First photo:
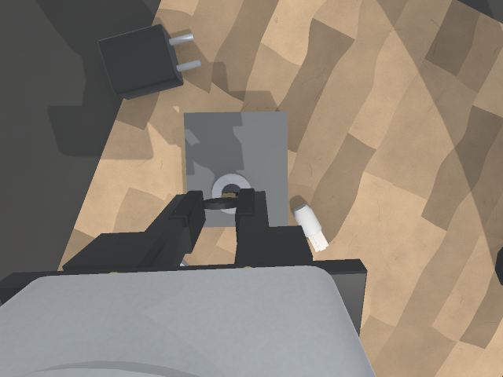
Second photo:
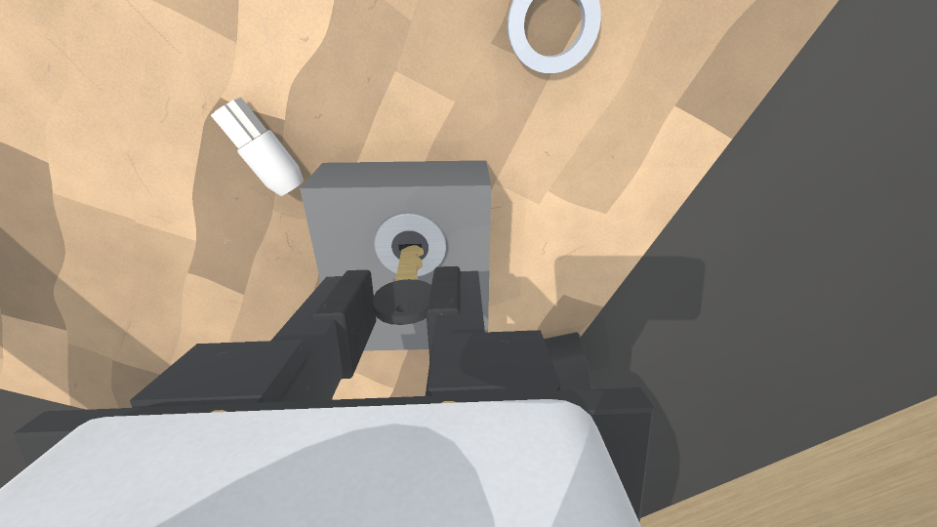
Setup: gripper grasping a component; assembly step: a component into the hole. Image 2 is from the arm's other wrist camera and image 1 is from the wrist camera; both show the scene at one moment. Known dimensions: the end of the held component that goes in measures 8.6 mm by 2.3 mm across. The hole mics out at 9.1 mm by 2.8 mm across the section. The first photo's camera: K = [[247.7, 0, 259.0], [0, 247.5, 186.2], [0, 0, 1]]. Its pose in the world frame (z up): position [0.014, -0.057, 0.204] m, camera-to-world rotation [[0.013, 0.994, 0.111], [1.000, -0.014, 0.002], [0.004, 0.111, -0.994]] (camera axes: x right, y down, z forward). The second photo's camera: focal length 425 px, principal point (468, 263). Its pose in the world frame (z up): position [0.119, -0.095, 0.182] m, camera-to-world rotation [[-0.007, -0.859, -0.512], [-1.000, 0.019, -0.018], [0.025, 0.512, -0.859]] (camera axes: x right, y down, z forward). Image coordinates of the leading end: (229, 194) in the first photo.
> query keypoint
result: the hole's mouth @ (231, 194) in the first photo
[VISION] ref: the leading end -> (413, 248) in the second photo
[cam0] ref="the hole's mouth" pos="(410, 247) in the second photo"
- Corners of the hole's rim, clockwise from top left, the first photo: (225, 192), (238, 192), (238, 196), (225, 196)
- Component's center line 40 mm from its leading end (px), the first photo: (220, 204)
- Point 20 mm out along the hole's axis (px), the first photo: (228, 198)
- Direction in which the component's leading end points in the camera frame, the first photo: [0.00, -0.10, 0.99]
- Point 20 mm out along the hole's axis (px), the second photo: (404, 274)
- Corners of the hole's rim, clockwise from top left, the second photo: (398, 244), (421, 243), (421, 250), (398, 250)
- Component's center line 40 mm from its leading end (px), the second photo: (403, 310)
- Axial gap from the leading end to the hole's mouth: 1 mm
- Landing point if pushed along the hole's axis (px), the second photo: (413, 246)
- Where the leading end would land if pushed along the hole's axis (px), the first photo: (229, 194)
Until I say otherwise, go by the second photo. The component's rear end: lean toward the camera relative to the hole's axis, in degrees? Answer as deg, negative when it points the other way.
0
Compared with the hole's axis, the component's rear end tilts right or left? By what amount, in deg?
0 degrees
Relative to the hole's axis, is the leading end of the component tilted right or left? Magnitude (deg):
0 degrees
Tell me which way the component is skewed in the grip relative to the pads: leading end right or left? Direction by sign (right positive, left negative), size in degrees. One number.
0
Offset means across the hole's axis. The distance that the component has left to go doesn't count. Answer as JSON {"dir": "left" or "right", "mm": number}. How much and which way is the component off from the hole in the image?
{"dir": "right", "mm": 1}
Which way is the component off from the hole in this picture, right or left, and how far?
Right, 1 mm
